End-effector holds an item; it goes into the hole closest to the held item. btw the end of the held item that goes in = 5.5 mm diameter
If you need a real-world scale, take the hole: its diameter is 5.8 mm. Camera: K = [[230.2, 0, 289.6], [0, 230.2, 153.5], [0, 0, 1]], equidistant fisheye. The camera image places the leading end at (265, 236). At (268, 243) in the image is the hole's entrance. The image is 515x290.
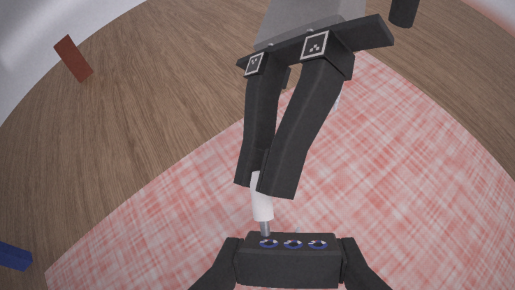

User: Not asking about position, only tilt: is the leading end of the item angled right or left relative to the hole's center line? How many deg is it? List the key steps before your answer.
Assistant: Leading end at (265, 236)
30 mm back along its center line: (260, 185)
If it were straight, that would be at (264, 185)
The difference has a component of 4.5 px left
At about 1.84 px/mm, that's 4.5 / 1.84 = 2.4 mm
Its back end leans asin(2.4 / 30) = 5° that way, so its leading end points right
Final answer: 5° right

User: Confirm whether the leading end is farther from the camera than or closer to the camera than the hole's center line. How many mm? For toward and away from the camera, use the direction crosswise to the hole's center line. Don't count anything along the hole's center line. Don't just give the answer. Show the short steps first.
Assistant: Leading end at (265, 236), hole at (268, 243)
Gap along the axis ≈ 2.7 mm
Pushed straight in, it lands at (265, 240)
Its miss has a component of 3.2 px farther from the camera
Scale that way ≈ 0.76 px/mm
Offset = 3.2 / 0.76 = 4.2 mm
Final answer: 4.2 mm farther
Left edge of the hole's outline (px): (263, 243)
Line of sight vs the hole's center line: 63°
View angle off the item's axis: 67°
